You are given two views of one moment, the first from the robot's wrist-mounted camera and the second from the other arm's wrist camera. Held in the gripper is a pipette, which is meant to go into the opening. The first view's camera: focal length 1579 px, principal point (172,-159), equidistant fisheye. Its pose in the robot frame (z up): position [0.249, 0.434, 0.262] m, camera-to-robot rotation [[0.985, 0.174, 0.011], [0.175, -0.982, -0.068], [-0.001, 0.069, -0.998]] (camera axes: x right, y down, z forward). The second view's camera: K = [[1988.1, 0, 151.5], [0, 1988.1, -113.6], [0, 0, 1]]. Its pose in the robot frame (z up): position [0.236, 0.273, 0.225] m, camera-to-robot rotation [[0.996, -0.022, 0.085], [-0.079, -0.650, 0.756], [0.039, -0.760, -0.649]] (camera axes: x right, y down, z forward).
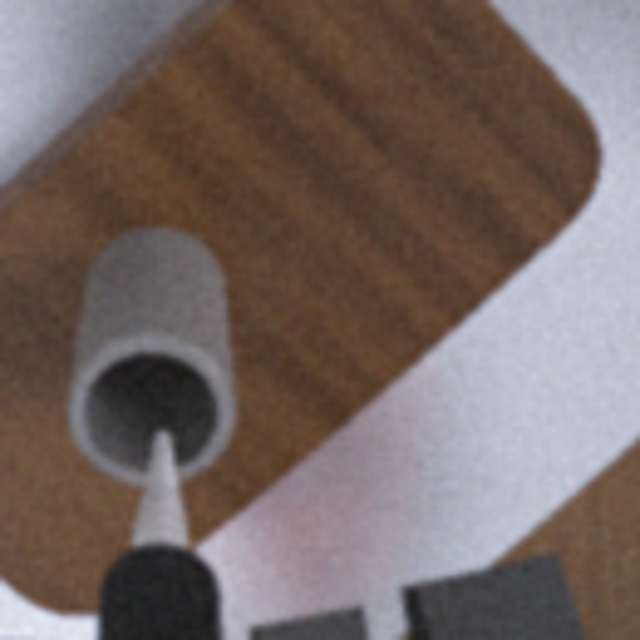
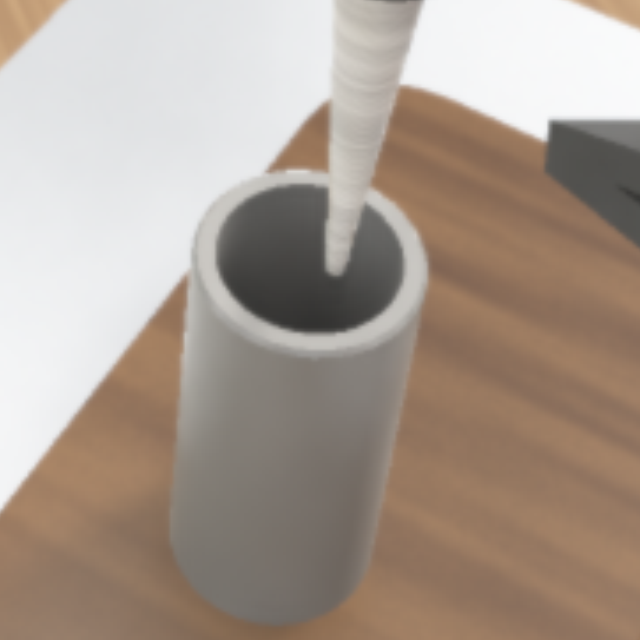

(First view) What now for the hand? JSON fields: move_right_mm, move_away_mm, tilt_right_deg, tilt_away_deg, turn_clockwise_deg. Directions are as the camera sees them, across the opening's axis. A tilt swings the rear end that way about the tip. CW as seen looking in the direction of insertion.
{"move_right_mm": -1.2, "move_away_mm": -2.2, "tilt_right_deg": 0, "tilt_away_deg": 0, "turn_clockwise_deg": 0}
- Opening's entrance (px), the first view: (151,413)
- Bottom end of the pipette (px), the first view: (162,436)
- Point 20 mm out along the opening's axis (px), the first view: (148,502)
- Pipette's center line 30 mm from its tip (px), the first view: (160,582)
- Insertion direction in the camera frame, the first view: [0.00, -0.07, 1.00]
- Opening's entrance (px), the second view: (309,256)
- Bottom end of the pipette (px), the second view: (335,268)
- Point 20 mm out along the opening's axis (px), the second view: (336,67)
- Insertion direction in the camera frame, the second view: [-0.04, 0.76, 0.65]
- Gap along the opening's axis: 1 mm
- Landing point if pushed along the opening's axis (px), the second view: (334,276)
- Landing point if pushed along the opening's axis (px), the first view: (162,432)
